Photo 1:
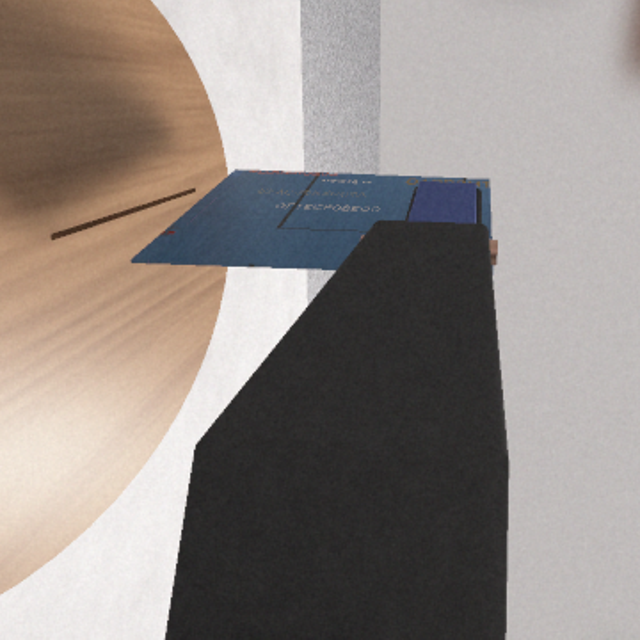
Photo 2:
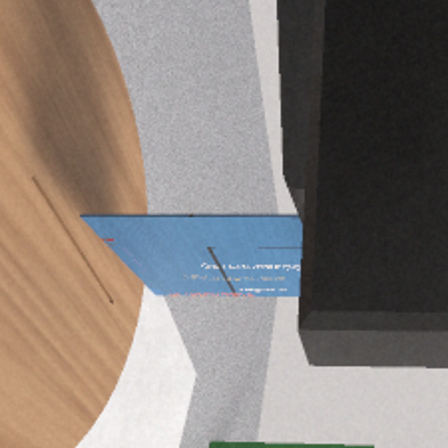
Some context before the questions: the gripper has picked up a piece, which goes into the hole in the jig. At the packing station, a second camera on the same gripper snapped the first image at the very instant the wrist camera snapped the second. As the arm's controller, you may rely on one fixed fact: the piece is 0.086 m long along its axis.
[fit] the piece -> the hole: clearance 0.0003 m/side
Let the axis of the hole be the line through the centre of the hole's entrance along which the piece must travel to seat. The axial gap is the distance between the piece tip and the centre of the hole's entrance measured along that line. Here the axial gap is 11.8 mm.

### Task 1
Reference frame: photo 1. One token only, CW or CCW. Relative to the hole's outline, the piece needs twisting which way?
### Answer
CW
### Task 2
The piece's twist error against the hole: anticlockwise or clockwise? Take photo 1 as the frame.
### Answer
The twist error is anticlockwise.
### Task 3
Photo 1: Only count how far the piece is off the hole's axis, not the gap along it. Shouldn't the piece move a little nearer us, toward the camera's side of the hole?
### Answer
Yes
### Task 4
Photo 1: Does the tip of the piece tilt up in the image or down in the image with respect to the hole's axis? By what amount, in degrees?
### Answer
0.0°
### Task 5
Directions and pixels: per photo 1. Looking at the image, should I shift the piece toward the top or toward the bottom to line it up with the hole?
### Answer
Shift it toward the bottom of the image.
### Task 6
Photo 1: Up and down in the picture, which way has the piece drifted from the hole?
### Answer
Up
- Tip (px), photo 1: [191, 207]
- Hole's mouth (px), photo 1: [137, 208]
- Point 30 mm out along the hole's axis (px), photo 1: [247, 212]
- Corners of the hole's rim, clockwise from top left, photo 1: [53, 233], [193, 188], [194, 192], [54, 239]
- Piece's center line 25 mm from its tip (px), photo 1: [279, 211]
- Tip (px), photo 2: [123, 260]
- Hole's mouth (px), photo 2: [78, 248]
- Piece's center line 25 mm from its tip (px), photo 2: [205, 261]
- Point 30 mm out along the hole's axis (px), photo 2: [179, 249]
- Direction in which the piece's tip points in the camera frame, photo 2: [-1.00, -0.01, 0.05]
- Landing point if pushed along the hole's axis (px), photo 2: [84, 260]
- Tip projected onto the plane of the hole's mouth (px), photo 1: [150, 206]
